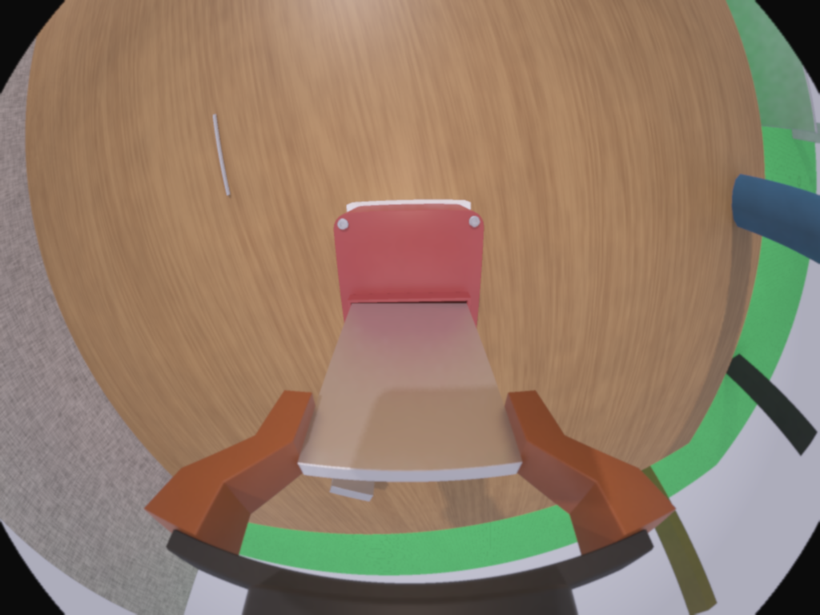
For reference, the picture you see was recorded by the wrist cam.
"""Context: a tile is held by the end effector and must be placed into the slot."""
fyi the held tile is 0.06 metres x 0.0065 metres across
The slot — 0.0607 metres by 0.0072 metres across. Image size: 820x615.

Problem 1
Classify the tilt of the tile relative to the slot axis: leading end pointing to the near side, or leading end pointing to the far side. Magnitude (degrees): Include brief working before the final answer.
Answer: If it were straight, the tile would be seen about 26° from end-on
It's seen about 28° from end-on
Its back end leans 28 - 26 = 2° to the far side, so its leading end points to the near side
Final answer: 2° to the near side
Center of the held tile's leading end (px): (409, 308)
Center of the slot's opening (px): (409, 308)
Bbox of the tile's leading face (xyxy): [351, 303, 466, 314]
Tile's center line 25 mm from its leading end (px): (409, 335)
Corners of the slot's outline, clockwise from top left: (351, 303), (467, 301), (466, 313), (352, 315)
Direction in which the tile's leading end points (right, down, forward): [0.00, -0.46, 0.89]
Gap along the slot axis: 0.4 mm
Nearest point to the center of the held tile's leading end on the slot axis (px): (409, 308)
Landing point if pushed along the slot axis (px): (409, 308)
